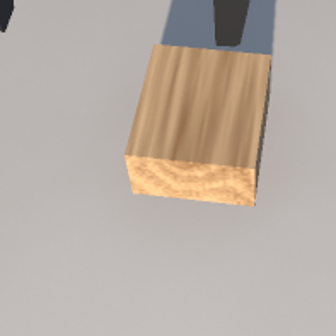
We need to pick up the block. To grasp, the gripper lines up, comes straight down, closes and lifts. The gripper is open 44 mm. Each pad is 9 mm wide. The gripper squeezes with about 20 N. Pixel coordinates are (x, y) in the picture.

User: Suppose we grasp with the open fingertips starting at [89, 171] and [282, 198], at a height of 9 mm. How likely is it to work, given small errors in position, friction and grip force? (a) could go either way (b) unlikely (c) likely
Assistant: a
